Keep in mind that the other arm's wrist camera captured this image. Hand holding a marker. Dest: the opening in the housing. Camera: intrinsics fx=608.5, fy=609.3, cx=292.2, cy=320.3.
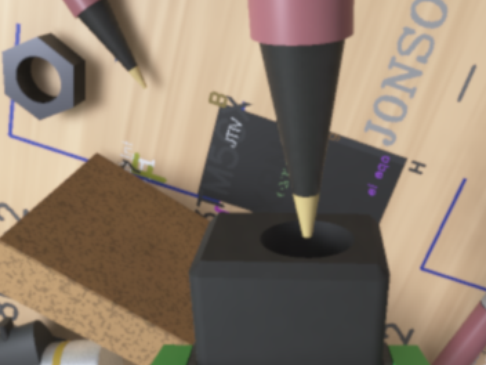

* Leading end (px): (307, 235)
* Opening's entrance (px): (307, 238)
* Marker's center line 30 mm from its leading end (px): (302, 45)
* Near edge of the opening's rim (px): (306, 258)
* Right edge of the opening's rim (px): (354, 238)
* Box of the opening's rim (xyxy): [259, 220, 354, 258]
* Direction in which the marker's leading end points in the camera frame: [0.04, 0.82, 0.57]
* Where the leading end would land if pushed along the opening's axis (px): (307, 259)
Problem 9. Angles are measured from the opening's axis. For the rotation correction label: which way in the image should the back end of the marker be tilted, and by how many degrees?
Right, 2.2°
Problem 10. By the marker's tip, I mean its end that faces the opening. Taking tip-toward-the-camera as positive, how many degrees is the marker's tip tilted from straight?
-4.1 degrees
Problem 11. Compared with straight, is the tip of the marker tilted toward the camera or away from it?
The tip is tilted 4.1° away from the camera.
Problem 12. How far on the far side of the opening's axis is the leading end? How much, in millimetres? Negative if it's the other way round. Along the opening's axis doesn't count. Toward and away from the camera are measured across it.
-9.4
